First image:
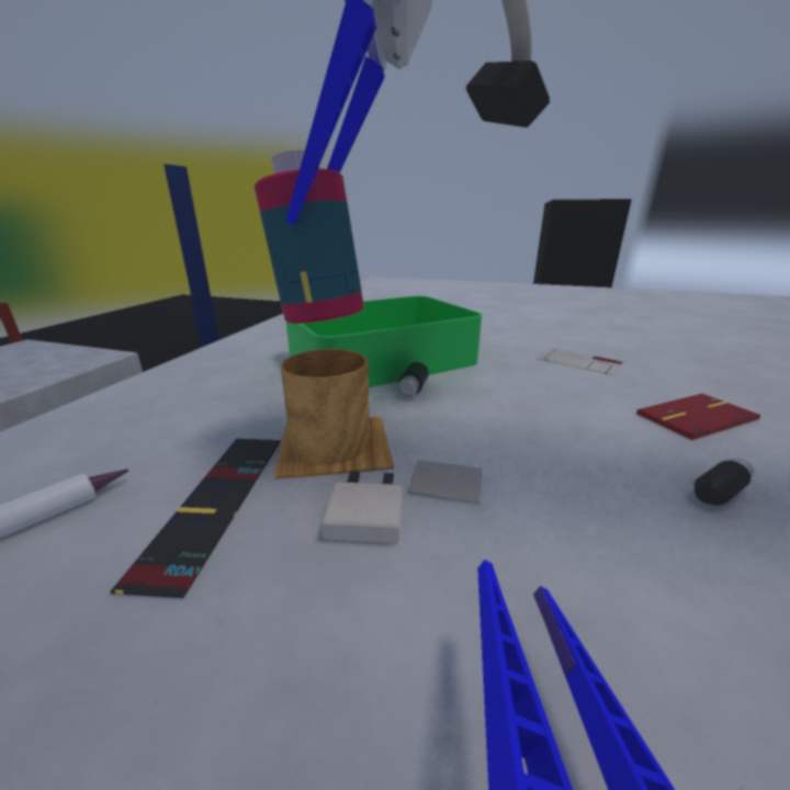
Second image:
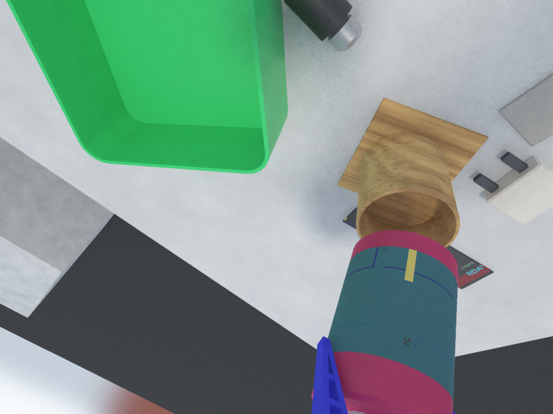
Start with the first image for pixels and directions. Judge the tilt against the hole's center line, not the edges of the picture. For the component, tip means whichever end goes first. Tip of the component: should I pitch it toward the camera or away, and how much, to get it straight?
Away, 7°
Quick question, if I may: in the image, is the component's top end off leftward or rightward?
It is off 7° leftward.
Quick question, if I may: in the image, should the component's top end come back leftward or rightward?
It should come back 7° rightward.
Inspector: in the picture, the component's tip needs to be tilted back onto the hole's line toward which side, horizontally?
Left
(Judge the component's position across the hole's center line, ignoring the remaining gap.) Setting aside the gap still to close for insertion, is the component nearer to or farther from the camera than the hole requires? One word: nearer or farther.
farther
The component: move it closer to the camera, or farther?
Closer
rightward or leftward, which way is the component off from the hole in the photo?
rightward
